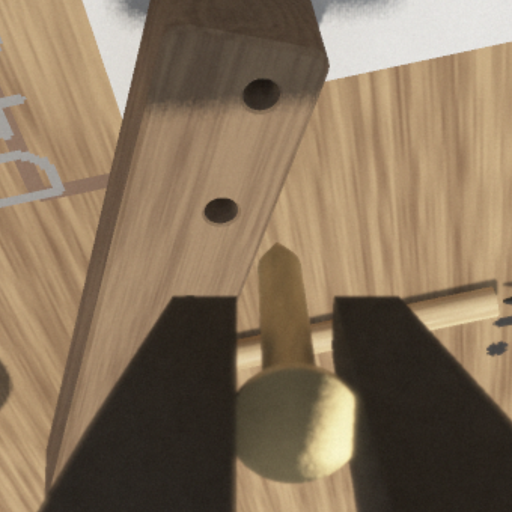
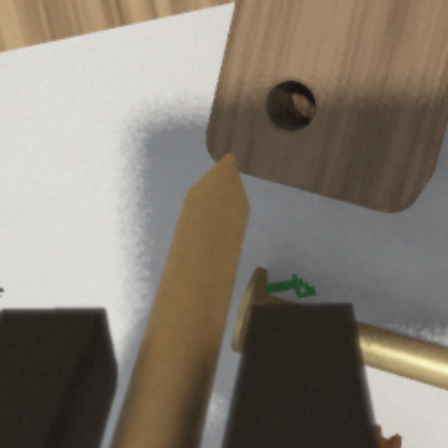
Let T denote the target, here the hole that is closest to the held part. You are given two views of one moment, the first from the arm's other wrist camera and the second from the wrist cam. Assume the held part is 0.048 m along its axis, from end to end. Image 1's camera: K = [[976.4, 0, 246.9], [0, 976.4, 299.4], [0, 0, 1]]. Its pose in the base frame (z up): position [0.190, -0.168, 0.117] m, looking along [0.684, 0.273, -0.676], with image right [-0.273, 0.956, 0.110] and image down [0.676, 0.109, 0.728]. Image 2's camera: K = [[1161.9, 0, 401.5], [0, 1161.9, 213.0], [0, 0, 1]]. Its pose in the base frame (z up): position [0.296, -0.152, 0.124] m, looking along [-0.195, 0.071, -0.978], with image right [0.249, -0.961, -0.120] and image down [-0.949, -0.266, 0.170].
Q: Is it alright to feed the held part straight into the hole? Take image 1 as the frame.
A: No. Tilt the held part's back end 24 deg away from the camera, pivoting on its tip. Move the held part 2.0 mm right and 2.1 mm away from the camera. Then slide it straight in.
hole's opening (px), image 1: (261, 96)
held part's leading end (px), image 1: (277, 245)
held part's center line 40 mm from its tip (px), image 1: (290, 385)
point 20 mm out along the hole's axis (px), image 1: (277, 174)
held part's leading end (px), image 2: (229, 157)
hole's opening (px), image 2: (290, 106)
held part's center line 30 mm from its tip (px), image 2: (174, 370)
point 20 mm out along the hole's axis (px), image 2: (250, 121)
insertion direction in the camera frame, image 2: [0.12, -0.17, 0.98]
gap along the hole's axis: 37.2 mm
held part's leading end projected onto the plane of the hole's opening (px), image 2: (309, 120)
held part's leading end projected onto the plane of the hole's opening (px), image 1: (247, 88)
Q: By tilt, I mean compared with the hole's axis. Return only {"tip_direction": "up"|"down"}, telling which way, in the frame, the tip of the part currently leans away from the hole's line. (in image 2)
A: {"tip_direction": "up"}
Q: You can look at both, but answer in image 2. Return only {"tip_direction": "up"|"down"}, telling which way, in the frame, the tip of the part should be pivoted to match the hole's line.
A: {"tip_direction": "down"}
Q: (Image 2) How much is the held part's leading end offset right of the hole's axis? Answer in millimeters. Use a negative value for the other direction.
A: 2.4
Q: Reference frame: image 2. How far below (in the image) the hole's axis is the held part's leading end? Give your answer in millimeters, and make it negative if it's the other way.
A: 1.7
